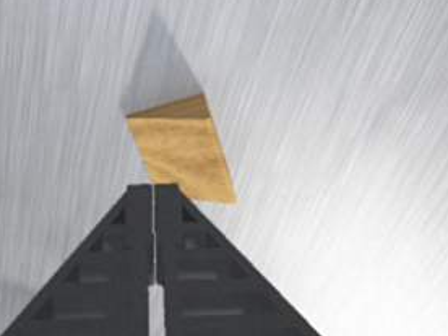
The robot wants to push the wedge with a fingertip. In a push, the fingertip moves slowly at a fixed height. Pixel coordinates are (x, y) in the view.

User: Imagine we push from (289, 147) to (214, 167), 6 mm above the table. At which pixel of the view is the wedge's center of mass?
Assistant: (190, 151)

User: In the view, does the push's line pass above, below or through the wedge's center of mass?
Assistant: Below it

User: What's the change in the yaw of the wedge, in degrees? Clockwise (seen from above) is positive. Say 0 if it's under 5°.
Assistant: 32
